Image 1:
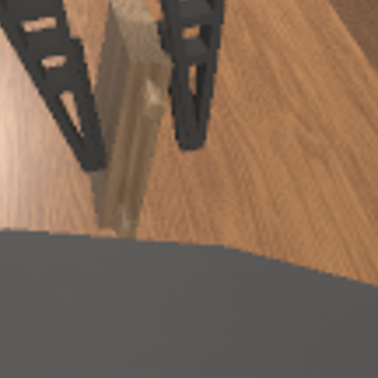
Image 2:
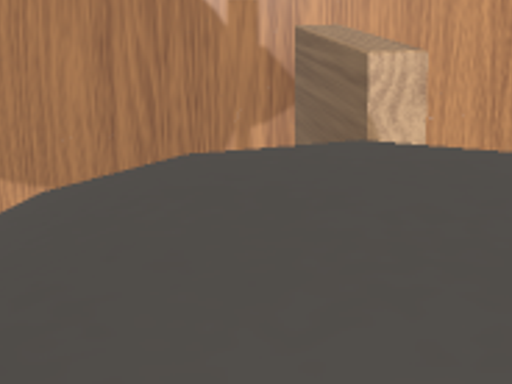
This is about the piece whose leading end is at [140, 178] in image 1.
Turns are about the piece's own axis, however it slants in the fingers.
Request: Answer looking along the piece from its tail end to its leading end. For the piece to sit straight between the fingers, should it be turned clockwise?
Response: yes
